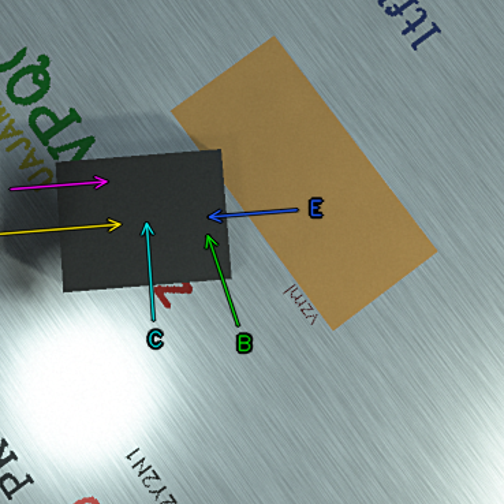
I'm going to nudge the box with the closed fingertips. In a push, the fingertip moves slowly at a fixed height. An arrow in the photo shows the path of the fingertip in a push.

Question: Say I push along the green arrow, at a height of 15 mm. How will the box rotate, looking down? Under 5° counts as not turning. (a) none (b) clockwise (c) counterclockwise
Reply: c
